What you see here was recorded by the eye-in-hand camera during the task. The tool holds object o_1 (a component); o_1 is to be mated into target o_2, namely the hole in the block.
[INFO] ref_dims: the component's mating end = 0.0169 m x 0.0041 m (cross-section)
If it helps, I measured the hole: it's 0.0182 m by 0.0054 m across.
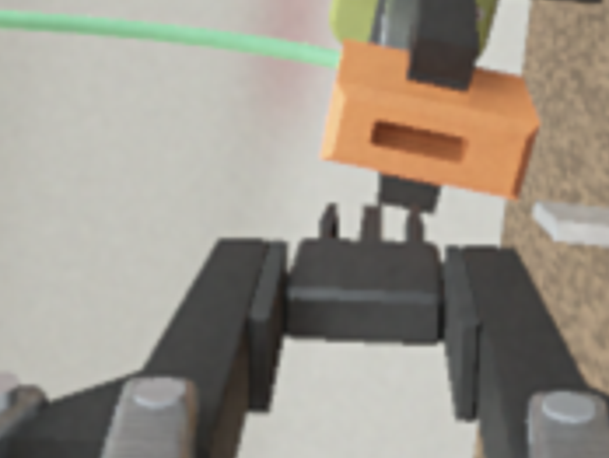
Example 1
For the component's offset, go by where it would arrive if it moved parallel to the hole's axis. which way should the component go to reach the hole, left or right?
right
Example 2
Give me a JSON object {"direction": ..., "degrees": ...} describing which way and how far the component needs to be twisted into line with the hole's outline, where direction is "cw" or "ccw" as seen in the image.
{"direction": "cw", "degrees": 11}
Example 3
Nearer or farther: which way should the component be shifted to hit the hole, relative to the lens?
Nearer
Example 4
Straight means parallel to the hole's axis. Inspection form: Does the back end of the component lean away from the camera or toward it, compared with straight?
The back end leans 8° toward the camera.
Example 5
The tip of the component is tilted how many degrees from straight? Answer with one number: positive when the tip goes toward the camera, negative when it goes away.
-8°
